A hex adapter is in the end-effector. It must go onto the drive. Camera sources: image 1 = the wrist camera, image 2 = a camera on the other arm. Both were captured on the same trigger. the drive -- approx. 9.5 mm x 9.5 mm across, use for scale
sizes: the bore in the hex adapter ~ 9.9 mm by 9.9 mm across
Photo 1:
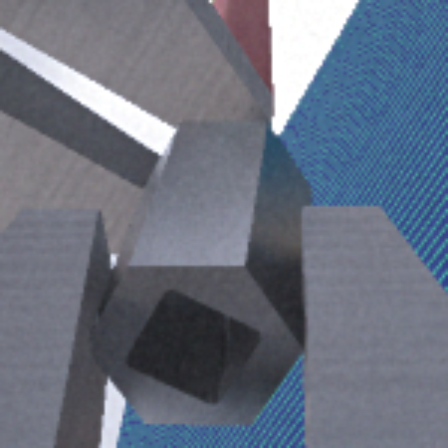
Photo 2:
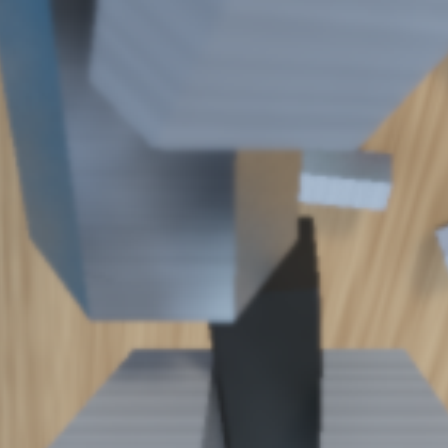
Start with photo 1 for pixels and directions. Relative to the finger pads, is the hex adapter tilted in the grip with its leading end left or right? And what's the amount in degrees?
right, 3 degrees

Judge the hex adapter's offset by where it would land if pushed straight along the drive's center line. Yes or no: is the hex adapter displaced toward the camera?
Yes

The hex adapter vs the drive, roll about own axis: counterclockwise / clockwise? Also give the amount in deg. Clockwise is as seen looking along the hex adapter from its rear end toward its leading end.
0 degrees

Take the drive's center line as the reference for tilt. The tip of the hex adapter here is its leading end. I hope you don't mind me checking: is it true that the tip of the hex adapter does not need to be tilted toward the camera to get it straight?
Yes
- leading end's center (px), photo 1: (227, 187)
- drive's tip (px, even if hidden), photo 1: (224, 231)
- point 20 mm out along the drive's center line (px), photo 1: (218, 307)
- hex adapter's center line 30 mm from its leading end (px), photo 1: (197, 326)
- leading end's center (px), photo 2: (165, 242)
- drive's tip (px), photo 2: (260, 253)
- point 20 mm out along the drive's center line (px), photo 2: (242, 36)
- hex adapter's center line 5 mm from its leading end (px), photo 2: (162, 191)
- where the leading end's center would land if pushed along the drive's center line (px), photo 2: (172, 284)
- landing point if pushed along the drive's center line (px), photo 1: (228, 174)
